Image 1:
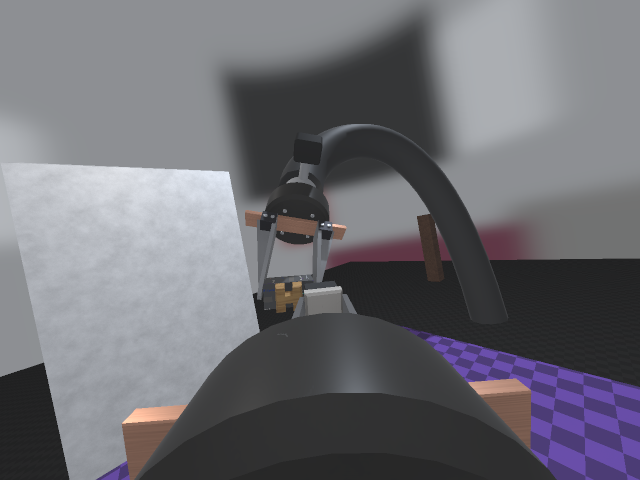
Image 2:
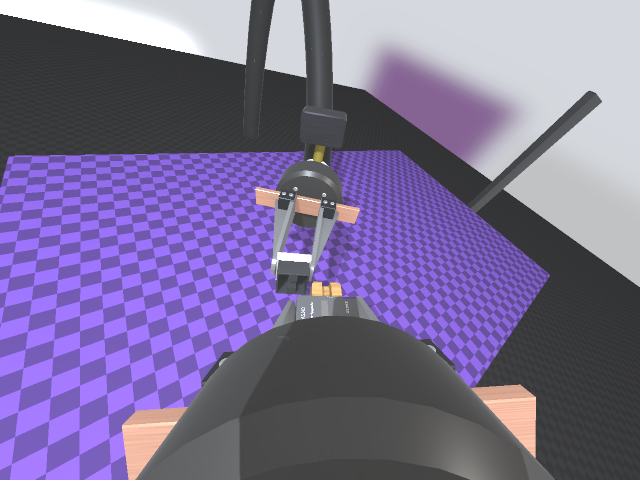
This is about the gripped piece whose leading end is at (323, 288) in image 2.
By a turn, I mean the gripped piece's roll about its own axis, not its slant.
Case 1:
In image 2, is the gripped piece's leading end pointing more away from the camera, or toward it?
Away
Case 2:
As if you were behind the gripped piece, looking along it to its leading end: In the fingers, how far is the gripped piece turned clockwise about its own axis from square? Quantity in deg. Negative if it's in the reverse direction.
11
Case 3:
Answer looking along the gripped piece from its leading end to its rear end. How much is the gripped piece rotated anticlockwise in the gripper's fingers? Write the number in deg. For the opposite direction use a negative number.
11
